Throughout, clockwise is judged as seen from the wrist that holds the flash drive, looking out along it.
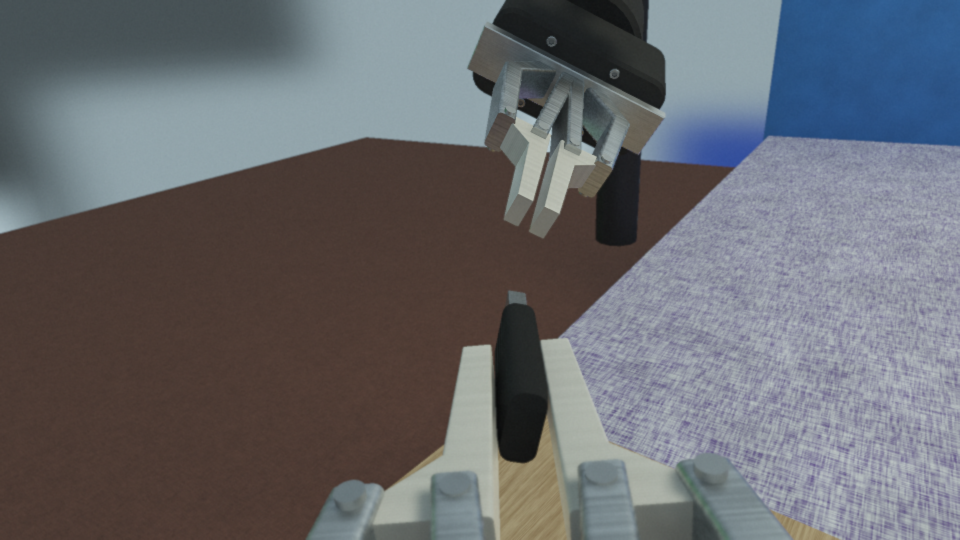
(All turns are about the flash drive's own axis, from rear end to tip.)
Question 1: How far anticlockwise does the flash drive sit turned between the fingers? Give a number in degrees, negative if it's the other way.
-15
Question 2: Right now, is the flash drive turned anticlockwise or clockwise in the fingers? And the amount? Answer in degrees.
Clockwise, 15°
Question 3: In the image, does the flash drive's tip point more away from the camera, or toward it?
Away
